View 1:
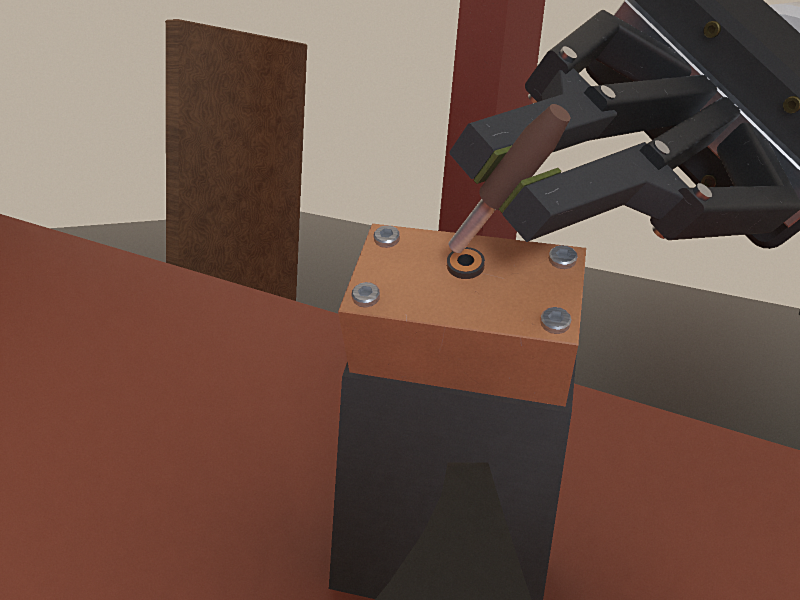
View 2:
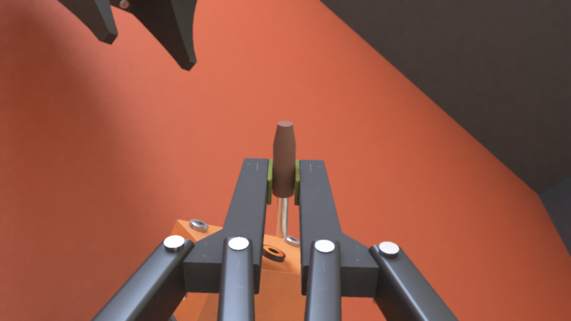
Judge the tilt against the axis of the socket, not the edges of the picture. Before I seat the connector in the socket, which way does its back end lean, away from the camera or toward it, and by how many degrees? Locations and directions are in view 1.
Toward the camera, by 2 degrees.
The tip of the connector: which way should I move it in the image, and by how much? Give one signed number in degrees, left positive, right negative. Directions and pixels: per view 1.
-29°
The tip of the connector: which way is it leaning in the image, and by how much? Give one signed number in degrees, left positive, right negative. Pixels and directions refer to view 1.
29°
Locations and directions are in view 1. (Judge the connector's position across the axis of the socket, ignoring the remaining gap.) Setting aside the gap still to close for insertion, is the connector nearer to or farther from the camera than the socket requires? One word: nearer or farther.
nearer
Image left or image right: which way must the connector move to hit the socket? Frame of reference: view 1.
Image right
